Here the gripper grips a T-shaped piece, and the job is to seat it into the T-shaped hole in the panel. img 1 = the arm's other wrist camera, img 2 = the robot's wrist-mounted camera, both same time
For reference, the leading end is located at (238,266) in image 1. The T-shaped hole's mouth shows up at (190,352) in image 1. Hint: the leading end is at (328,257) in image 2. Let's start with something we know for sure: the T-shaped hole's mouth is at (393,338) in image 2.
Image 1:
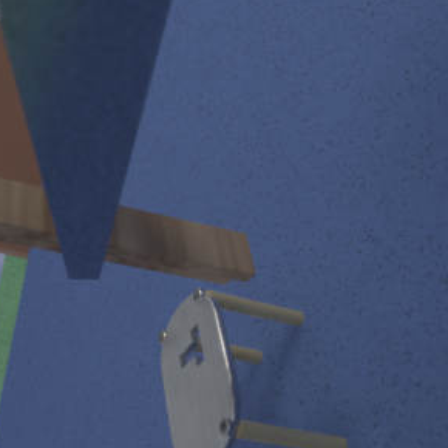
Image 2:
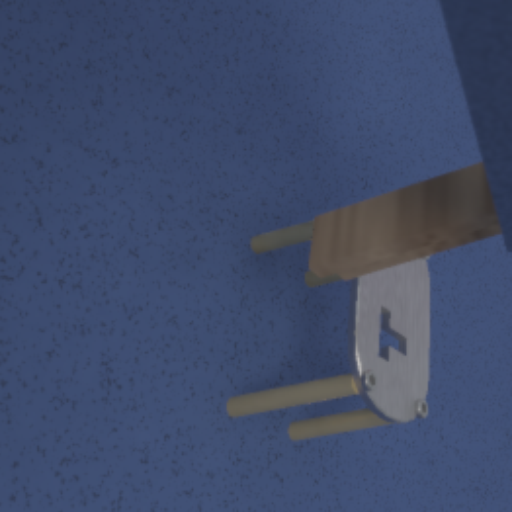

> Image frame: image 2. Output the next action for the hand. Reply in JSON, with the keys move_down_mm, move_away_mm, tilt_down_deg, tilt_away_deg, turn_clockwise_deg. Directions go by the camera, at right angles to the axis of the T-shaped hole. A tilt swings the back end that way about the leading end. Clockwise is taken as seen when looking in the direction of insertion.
{"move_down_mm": 21.2, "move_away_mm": 36.9, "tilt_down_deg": 3, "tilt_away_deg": -2, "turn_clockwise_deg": -6}
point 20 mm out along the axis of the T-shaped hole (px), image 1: (133,340)
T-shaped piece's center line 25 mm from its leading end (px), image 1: (156,249)
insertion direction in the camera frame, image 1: [0.93, 0.24, 0.29]
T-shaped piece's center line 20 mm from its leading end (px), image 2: (412,231)
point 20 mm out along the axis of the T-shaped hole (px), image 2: (465,323)
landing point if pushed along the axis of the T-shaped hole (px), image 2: (291,267)
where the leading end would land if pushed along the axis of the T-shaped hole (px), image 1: (267,273)
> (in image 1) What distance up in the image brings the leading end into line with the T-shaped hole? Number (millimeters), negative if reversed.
-27.1
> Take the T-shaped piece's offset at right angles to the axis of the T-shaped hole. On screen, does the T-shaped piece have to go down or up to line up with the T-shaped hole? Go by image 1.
Down
